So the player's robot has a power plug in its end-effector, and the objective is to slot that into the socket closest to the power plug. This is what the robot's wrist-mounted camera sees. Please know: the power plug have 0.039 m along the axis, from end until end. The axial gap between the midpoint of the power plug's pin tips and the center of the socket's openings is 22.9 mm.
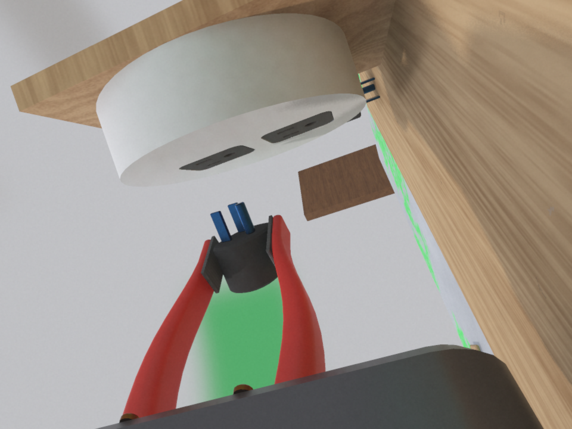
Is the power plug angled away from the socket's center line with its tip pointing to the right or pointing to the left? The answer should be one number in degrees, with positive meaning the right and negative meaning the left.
-3
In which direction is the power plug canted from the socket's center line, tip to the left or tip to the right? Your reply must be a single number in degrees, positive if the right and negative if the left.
-3
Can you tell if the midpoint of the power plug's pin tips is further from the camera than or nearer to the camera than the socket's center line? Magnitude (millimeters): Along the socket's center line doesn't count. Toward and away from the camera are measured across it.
Unclear from this view: somewhere between 5.0 mm nearer and 7.0 mm further. I'd look again from closer, or from another side.
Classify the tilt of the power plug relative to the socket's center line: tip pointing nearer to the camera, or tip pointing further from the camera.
Nearer
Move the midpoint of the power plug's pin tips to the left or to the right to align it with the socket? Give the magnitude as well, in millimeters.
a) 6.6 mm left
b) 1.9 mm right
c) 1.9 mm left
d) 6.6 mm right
b
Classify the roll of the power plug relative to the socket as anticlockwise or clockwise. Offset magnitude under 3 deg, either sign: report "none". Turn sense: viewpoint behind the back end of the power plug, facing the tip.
Anticlockwise
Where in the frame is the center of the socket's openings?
(219, 159)
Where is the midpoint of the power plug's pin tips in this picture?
(230, 205)
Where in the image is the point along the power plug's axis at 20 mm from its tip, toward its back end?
(246, 243)
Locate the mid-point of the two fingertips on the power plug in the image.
(247, 236)
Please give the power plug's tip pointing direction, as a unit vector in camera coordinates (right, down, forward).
[-0.35, -0.92, -0.16]
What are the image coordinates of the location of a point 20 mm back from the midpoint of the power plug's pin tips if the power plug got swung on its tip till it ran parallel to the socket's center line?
(244, 244)
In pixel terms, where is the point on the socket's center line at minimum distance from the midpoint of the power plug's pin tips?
(234, 204)
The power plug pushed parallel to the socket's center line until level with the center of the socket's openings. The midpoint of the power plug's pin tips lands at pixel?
(215, 160)
